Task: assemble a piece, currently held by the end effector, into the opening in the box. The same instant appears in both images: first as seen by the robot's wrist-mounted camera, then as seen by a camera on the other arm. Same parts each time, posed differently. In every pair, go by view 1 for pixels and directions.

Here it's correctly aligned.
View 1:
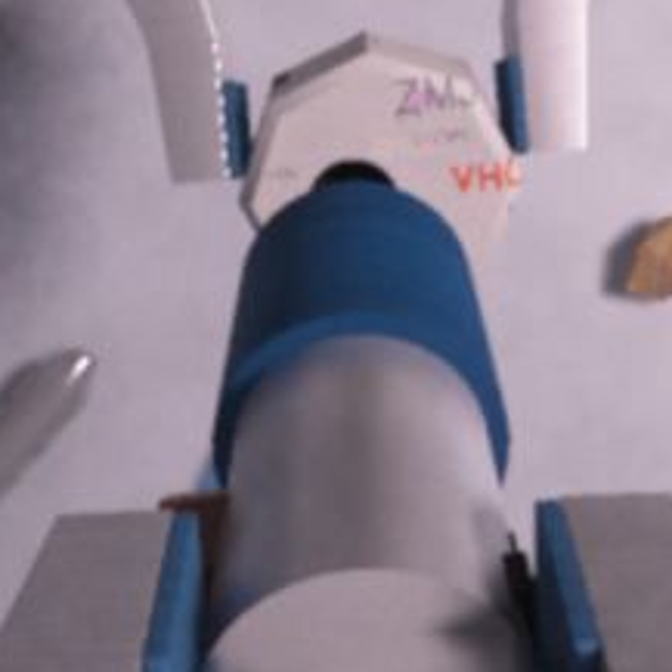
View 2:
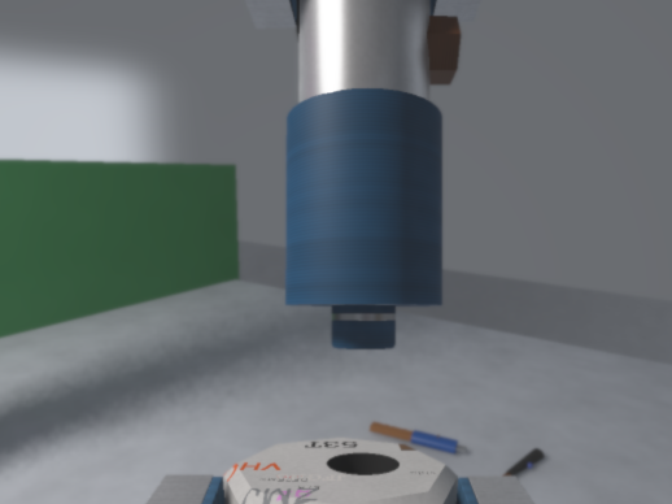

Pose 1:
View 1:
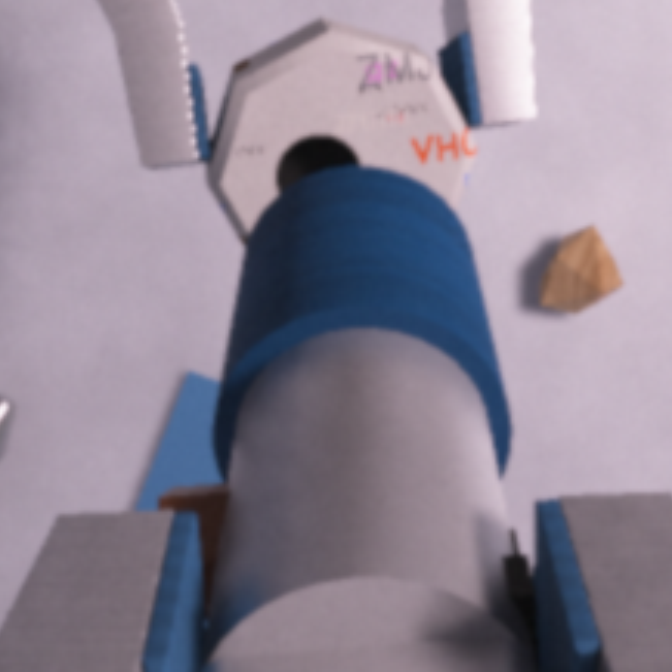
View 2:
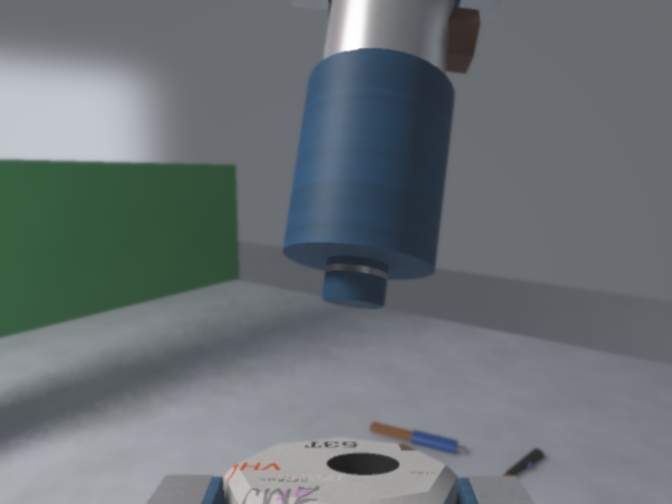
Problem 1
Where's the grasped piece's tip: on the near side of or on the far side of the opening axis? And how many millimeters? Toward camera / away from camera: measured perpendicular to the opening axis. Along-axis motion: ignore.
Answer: 1.3 mm to the far side
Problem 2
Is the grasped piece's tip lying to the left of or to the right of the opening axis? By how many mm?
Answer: 1.8 mm right
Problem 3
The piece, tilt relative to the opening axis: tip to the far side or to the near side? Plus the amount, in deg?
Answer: 4° to the near side
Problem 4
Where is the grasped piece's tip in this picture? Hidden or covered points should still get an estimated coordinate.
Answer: (357, 245)
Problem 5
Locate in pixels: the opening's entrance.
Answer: (319, 176)
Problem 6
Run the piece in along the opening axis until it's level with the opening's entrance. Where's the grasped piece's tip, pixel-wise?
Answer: (332, 179)
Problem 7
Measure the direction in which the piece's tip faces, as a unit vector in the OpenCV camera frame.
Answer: [-0.01, -0.32, 0.95]

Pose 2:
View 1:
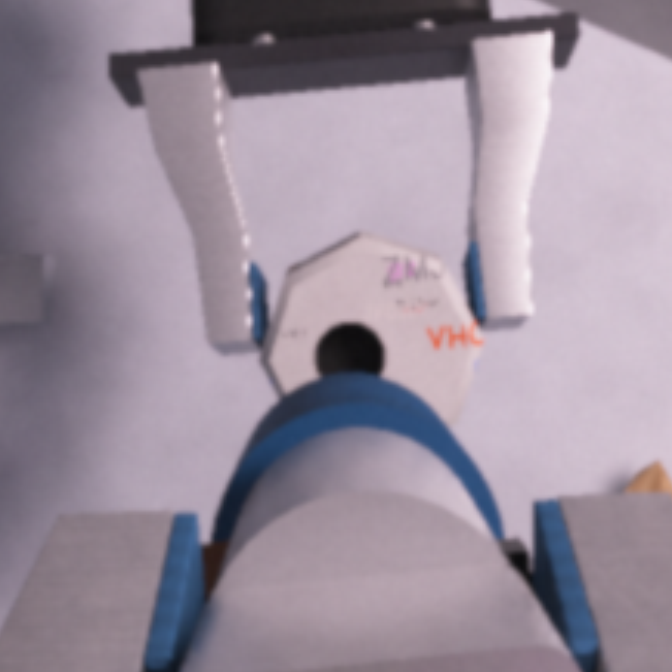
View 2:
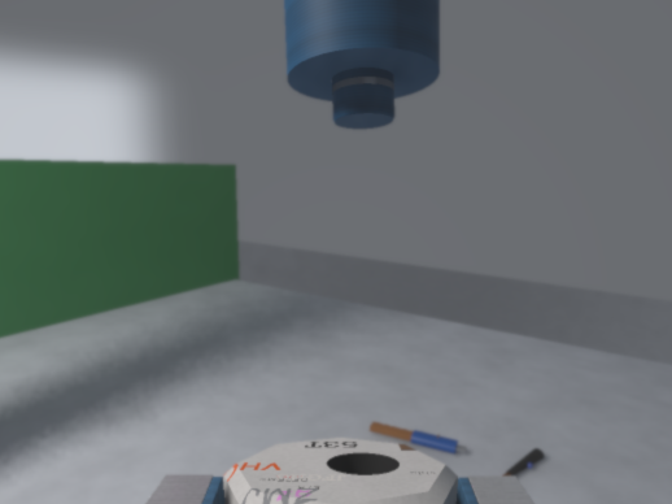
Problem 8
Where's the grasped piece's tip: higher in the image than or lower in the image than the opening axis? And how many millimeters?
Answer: 2.7 mm lower
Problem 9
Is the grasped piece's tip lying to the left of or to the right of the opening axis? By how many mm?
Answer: 0.1 mm right
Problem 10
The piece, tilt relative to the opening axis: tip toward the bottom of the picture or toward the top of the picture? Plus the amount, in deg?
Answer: 7° down
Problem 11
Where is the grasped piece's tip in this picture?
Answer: (350, 479)
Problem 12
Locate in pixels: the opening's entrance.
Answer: (350, 357)
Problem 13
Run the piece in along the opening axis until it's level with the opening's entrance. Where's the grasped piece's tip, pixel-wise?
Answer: (350, 371)
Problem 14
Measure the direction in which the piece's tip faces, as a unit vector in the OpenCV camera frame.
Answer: [-0.03, 0.15, 0.99]

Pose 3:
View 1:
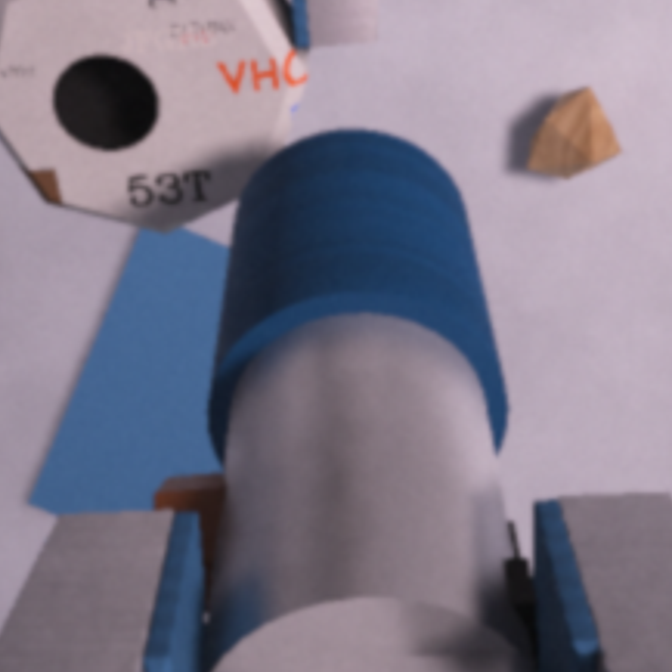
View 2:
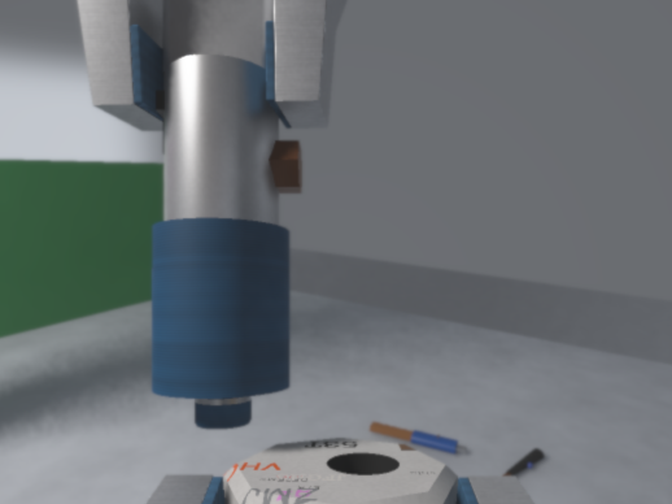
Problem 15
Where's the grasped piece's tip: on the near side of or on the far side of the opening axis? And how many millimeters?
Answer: 6.1 mm to the far side
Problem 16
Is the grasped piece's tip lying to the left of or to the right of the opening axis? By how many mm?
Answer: 33.3 mm right
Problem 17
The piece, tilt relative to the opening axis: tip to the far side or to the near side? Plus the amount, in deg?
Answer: 0°
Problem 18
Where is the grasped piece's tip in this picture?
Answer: (349, 202)
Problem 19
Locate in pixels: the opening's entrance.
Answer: (106, 103)
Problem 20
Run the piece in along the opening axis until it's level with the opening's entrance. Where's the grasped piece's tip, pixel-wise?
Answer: (349, 188)
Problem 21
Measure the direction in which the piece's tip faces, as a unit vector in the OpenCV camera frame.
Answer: [-0.03, -0.41, 0.91]
